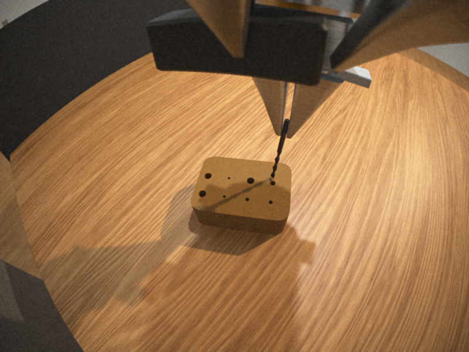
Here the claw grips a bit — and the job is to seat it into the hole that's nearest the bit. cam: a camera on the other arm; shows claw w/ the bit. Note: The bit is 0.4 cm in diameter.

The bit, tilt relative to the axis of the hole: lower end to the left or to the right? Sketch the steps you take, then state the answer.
Lower end at (272, 176)
50 mm back along its center line: (283, 133)
If it were straight, that would be at (276, 134)
The difference has a component of 7.2 px to the right
At about 1.36 px/mm, that's 7.2 / 1.36 = 5.3 mm
Its upper end leans asin(5.3 / 50) = 6° that way, so its lower end points to the left
Answer: left
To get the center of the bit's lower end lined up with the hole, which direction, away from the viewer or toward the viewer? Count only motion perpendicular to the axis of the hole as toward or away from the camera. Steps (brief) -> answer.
Lower end at (272, 176), hole at (272, 183)
Gap along the axis ≈ 1.9 mm
Pushed straight in, it lands at (272, 177)
Its miss has a component of 5.1 px away from the viewer
Scale that way ≈ 0.9 px/mm
Offset = 5.1 / 0.9 = 5.7 mm
Answer: toward
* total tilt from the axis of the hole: 7 degrees
